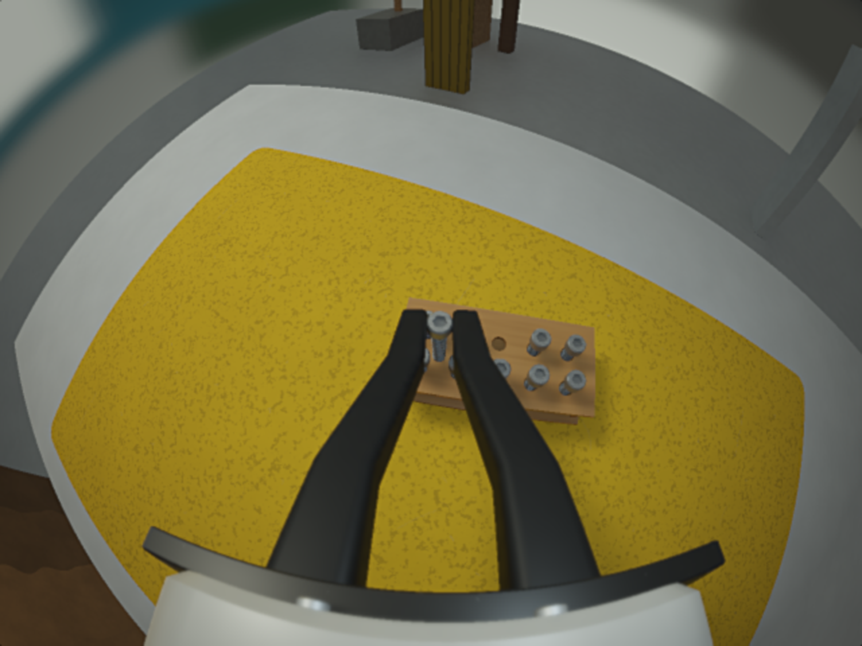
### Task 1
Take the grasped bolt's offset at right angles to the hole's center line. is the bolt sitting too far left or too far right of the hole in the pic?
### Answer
too far left
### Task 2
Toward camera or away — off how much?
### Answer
15.3 mm toward the camera.
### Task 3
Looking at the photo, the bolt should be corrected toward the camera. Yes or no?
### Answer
No
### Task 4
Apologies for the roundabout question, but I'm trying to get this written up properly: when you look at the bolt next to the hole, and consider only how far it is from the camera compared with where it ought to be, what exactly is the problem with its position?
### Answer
It's too close to the camera
